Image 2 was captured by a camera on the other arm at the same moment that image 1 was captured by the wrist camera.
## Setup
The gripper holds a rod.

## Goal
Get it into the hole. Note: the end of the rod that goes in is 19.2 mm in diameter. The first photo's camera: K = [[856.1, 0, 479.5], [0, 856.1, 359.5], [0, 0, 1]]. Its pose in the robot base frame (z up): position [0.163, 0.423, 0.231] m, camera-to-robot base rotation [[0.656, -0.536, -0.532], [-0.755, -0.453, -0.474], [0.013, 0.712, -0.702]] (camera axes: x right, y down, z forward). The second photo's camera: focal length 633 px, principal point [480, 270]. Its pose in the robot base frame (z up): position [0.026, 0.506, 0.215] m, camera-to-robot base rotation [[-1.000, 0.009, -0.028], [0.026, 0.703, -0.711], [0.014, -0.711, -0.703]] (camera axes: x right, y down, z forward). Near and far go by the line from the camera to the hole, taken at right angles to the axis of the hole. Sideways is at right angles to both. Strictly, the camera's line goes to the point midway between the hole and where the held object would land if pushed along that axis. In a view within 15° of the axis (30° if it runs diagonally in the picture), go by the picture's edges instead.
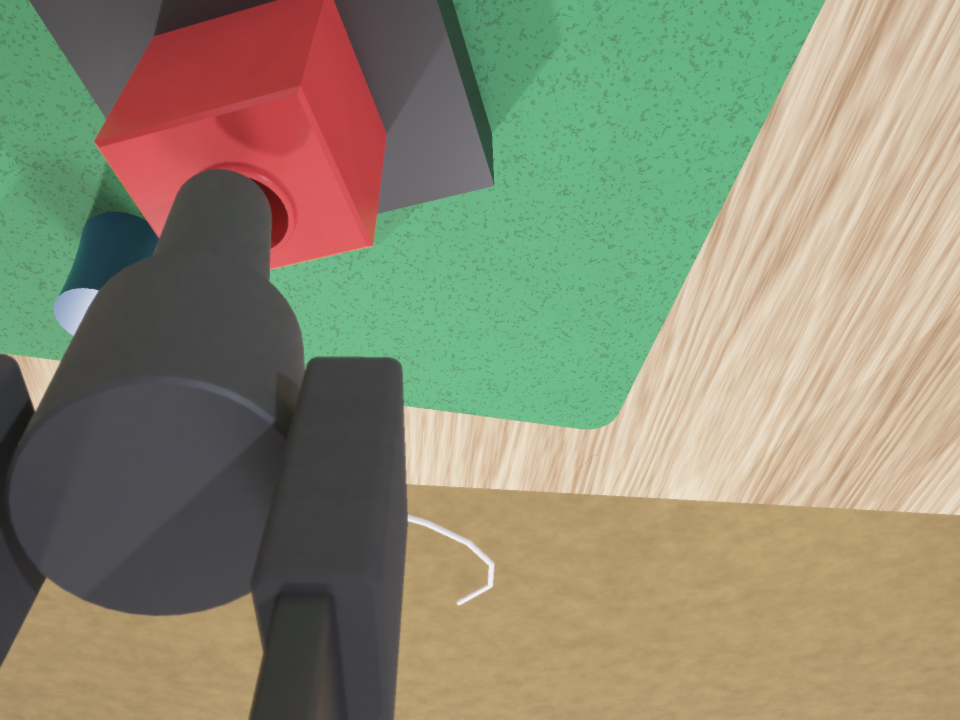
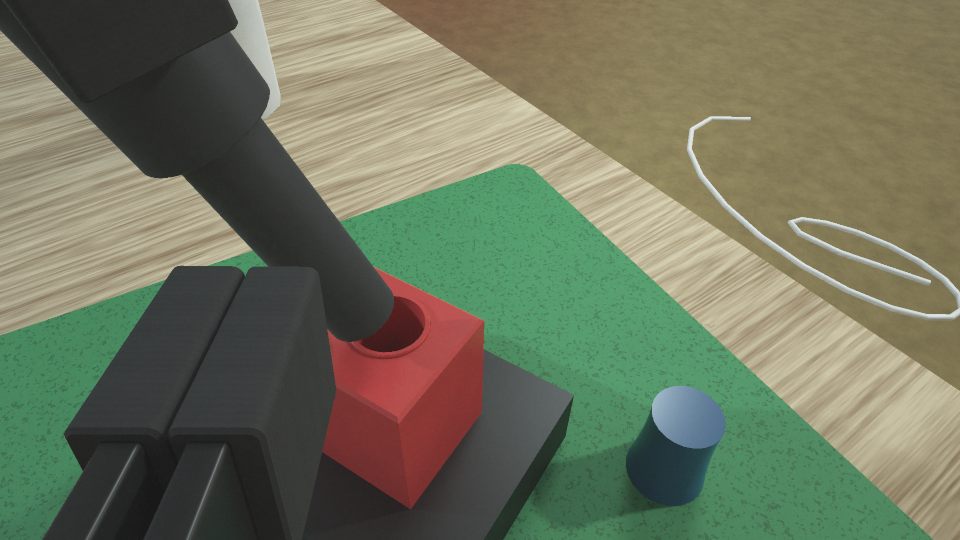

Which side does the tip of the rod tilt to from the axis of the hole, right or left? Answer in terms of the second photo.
right
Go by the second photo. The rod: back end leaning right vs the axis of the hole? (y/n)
no
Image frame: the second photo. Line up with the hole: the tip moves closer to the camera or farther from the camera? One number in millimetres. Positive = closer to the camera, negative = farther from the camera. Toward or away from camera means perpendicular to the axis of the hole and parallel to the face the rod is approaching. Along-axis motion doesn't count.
-3.8
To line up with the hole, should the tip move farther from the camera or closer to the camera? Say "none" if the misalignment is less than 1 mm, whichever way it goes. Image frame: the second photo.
farther
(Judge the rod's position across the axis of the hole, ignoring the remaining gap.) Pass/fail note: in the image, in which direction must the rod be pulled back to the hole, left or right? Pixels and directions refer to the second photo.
Right
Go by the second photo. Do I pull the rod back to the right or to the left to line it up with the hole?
right
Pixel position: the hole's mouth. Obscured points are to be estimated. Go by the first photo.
[239, 215]
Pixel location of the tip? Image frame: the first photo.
[223, 213]
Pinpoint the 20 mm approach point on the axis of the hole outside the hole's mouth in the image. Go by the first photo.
[221, 275]
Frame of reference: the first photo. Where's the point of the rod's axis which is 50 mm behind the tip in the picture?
[204, 308]
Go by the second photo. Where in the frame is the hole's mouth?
[388, 323]
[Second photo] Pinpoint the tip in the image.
[365, 315]
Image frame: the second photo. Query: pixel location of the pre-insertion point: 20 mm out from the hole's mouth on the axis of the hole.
[381, 273]
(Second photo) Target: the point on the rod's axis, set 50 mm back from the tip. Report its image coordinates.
[252, 182]
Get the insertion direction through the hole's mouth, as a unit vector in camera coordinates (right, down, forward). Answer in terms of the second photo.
[-0.01, 0.71, 0.70]
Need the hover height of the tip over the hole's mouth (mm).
8.9 mm
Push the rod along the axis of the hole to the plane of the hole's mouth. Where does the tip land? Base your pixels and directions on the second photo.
[368, 336]
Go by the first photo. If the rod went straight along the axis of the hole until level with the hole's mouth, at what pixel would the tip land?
[231, 188]
